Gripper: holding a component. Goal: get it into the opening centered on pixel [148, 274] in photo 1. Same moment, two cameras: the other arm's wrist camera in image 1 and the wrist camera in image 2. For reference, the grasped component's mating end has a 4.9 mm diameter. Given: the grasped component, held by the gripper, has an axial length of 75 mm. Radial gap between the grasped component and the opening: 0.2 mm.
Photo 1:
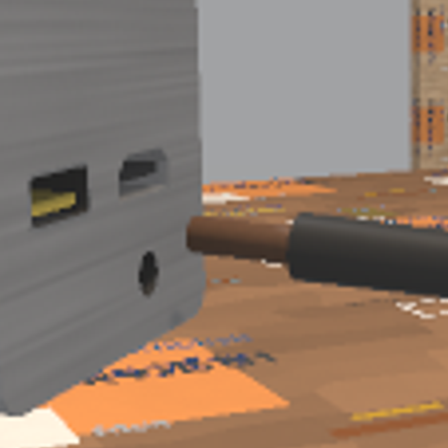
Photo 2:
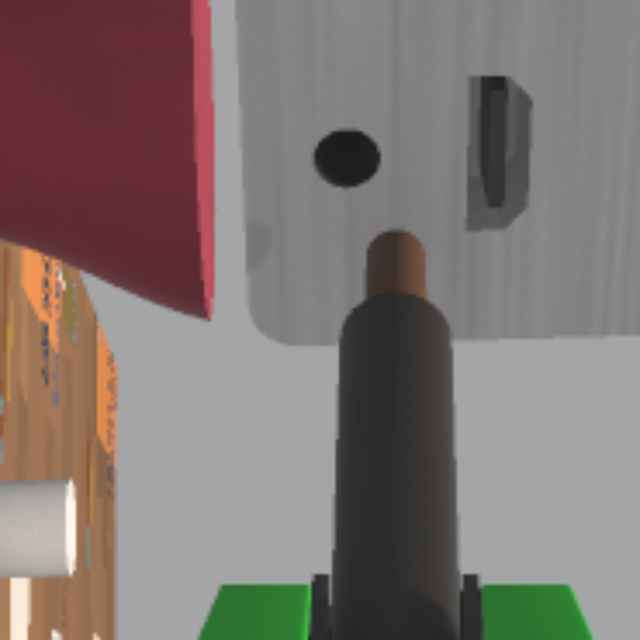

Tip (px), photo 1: (194,234)
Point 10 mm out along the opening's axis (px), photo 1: (226,277)
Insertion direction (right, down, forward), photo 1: [-0.96, -0.04, 0.29]
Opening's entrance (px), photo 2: (346,158)
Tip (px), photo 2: (395,254)
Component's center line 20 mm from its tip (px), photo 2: (395,379)
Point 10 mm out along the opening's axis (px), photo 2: (351,222)
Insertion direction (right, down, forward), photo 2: [-0.06, -0.49, 0.87]
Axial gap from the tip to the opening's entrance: 3 mm
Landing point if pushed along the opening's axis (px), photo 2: (393,235)
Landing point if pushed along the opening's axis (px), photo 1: (171,233)
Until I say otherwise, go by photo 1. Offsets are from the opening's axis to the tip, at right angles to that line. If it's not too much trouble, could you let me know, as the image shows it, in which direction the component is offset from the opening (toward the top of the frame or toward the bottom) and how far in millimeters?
Toward the top of the frame, 5 mm
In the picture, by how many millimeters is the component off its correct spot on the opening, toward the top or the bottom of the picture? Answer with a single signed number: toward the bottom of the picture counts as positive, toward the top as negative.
-5 mm
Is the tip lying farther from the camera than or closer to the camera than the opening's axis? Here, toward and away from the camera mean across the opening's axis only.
Farther
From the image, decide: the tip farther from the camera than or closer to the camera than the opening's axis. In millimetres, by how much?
7 mm farther
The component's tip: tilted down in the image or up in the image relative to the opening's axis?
Up
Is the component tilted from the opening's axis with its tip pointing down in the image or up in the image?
Up
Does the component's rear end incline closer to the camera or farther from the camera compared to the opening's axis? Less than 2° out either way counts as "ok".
Closer
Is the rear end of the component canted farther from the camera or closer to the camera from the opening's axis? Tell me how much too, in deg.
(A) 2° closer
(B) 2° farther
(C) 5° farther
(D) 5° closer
D
